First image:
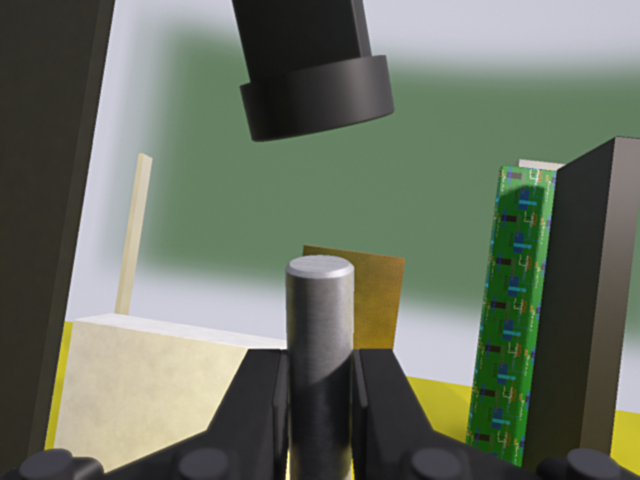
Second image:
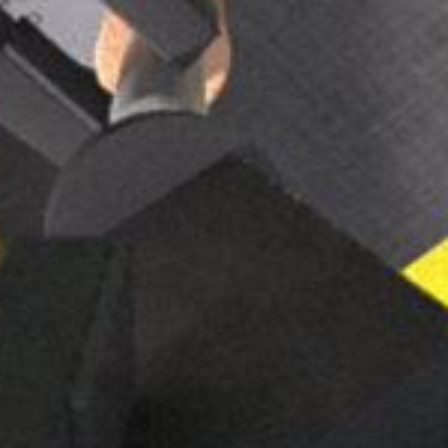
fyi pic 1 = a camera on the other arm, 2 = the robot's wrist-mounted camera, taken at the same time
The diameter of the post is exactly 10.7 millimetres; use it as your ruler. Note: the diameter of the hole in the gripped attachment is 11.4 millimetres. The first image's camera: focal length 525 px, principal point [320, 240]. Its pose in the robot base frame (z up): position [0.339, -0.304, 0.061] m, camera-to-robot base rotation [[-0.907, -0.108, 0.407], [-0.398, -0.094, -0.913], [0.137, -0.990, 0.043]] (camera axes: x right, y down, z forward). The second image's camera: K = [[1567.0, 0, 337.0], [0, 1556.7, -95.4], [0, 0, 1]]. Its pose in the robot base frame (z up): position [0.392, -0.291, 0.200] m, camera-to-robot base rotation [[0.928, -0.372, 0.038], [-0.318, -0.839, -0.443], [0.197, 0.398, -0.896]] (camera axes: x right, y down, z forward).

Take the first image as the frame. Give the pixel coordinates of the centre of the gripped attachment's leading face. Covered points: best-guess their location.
[323, 126]
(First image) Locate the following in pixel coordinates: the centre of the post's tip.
[319, 263]
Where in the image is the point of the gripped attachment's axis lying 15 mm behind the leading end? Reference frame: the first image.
[302, 20]
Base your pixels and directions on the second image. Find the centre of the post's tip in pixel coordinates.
[157, 148]
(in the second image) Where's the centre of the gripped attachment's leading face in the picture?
[164, 226]
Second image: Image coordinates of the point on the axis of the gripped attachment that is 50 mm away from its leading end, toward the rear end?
[251, 353]
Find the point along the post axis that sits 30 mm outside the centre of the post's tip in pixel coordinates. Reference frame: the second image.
[151, 241]
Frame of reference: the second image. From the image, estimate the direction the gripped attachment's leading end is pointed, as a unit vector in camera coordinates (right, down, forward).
[-0.21, 0.05, 0.98]
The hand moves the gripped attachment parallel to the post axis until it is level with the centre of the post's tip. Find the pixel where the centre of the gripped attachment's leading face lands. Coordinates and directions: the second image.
[166, 164]
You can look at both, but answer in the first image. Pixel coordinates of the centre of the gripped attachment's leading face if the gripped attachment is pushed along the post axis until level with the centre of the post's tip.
[323, 259]
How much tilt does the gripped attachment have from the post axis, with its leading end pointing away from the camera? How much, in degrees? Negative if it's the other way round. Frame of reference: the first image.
+2
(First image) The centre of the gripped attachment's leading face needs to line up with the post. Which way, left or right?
left
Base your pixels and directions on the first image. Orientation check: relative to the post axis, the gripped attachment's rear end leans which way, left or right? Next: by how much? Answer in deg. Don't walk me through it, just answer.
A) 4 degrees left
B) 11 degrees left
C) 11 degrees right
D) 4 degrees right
B
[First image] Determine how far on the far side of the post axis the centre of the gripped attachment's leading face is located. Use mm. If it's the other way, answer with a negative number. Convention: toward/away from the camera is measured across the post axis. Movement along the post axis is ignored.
+1.9
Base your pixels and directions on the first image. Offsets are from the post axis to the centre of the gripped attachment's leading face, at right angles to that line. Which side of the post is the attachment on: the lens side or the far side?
the far side
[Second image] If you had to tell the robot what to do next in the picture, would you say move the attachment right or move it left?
I'd say move it left.
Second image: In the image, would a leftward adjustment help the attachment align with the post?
Yes
